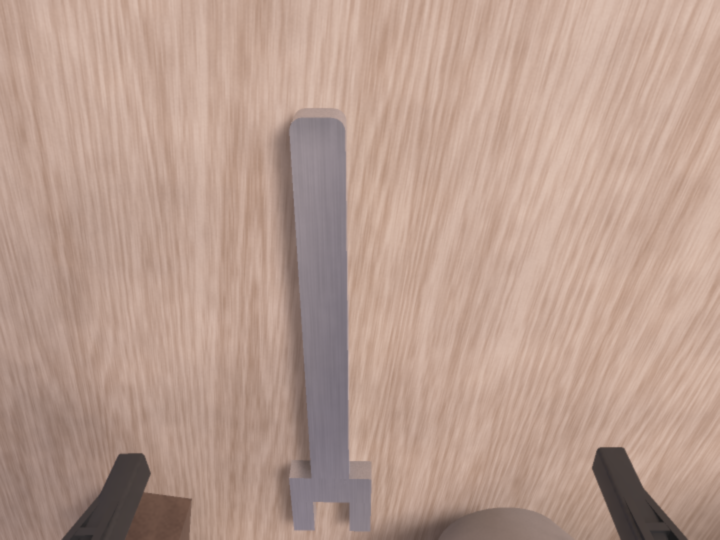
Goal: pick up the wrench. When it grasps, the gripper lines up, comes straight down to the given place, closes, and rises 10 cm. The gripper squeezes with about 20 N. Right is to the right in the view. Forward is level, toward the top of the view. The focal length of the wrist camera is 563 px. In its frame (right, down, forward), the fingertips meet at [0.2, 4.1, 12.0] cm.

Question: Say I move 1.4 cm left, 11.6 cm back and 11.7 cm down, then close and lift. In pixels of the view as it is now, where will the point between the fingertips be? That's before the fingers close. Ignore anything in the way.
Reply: [339, 425]

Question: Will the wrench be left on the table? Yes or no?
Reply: No

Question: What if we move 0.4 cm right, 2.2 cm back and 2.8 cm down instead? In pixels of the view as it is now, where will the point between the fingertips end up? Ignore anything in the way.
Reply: [384, 433]

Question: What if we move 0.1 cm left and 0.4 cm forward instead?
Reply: [365, 446]

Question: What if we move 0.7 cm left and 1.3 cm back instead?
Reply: [337, 497]
